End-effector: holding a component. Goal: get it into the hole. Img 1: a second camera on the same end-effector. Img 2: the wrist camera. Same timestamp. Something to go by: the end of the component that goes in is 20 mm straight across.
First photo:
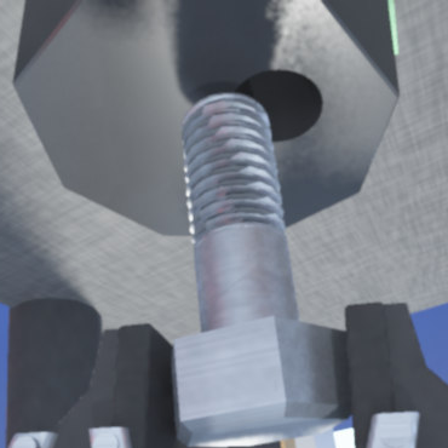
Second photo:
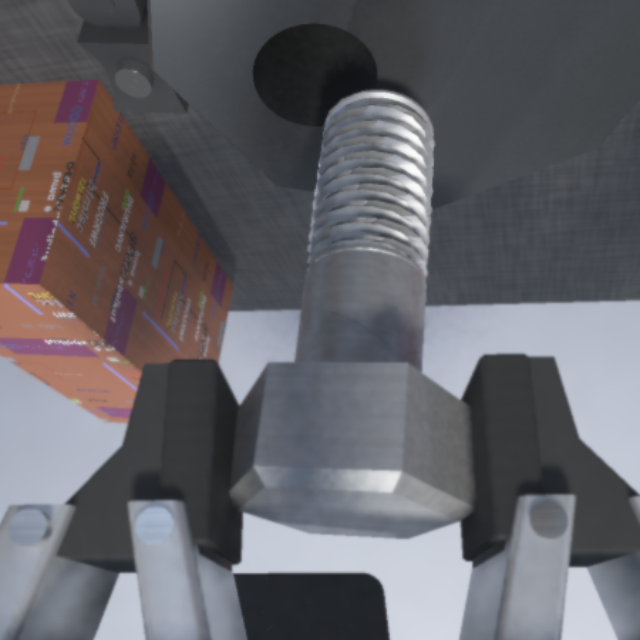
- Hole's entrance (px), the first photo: (276, 109)
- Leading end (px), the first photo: (225, 125)
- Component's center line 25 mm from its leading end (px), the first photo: (237, 224)
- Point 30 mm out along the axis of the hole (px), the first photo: (280, 222)
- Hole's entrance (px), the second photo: (315, 79)
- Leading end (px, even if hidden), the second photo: (378, 132)
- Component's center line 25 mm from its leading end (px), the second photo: (368, 251)
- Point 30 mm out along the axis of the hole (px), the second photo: (315, 226)
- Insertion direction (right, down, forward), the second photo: [-0.01, -0.95, 0.32]
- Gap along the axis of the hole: 7.0 mm
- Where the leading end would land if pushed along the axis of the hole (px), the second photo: (377, 101)
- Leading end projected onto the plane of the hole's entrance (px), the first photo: (225, 100)
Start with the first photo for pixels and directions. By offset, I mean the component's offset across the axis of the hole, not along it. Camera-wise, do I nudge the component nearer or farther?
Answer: farther
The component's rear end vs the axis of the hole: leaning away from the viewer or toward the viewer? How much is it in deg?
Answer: 0.7 degrees away
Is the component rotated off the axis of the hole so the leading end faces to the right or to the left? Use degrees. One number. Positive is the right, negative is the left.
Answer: -5.9
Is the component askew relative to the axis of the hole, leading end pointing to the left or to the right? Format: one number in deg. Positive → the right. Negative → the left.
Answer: -5.9
